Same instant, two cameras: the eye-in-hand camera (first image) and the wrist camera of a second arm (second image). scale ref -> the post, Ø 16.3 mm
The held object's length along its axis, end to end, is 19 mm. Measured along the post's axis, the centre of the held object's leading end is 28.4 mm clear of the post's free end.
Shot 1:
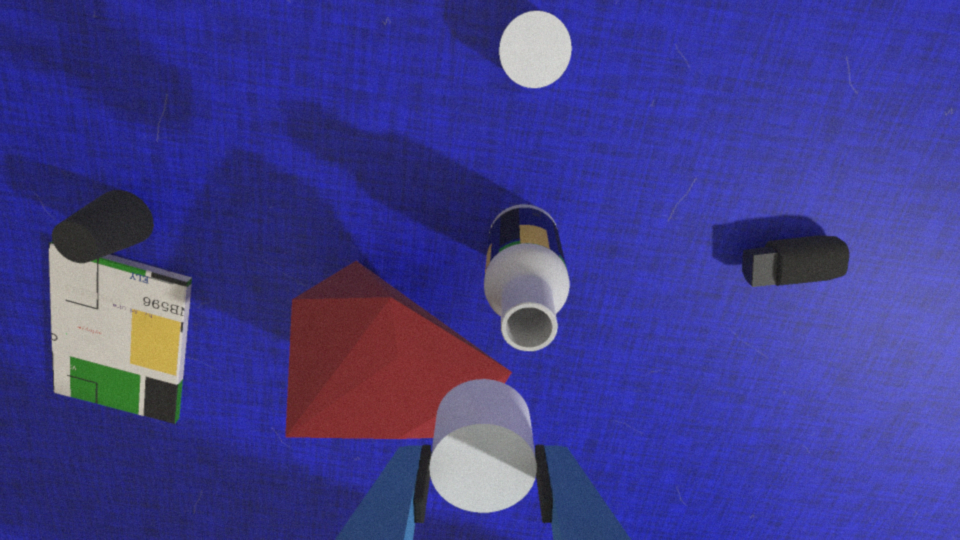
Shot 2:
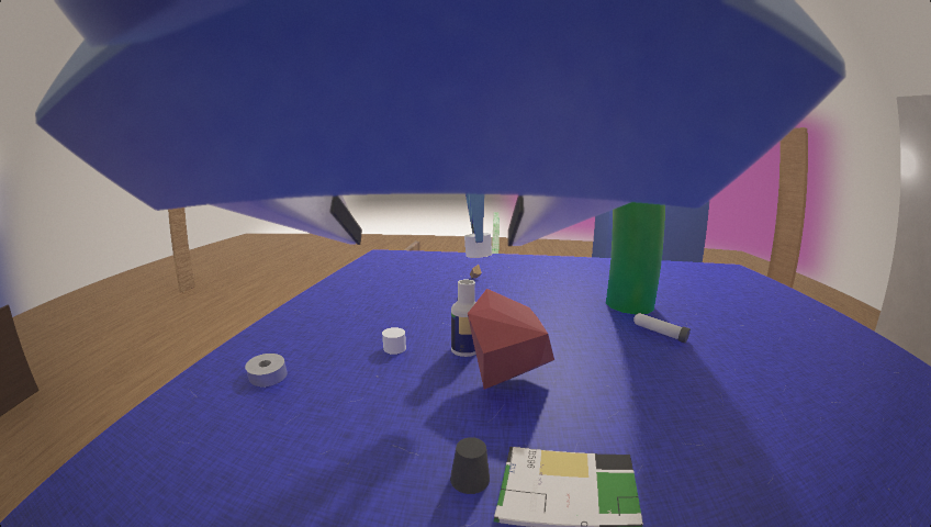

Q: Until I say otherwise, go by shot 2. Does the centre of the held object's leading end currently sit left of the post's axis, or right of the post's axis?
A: right

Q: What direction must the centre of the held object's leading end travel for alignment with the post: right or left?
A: left

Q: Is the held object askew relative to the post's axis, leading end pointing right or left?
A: right

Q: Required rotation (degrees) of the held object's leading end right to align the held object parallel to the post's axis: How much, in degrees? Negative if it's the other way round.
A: -6

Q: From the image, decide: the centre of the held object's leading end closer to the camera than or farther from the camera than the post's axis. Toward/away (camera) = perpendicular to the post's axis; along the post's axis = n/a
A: closer

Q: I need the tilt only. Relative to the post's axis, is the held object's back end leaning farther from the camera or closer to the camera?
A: farther

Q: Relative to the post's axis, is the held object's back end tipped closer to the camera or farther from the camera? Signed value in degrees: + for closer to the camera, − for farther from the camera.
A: -2
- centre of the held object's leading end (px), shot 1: (483, 419)
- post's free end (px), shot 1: (529, 327)
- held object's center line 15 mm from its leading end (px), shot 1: (483, 458)
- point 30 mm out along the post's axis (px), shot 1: (533, 391)
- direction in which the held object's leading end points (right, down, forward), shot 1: [0.00, -0.32, 0.95]
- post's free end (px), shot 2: (466, 282)
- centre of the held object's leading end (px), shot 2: (479, 255)
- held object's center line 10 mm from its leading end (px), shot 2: (478, 244)
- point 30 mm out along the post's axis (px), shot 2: (467, 250)
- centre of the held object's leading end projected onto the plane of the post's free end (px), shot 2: (478, 285)
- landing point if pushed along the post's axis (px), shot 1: (487, 356)

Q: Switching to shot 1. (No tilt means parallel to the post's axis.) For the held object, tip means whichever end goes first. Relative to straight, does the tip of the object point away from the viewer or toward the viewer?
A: away

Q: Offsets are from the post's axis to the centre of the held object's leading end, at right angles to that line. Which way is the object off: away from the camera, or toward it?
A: away

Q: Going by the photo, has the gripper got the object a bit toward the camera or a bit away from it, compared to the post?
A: A bit away from the camera, 9.9 mm.
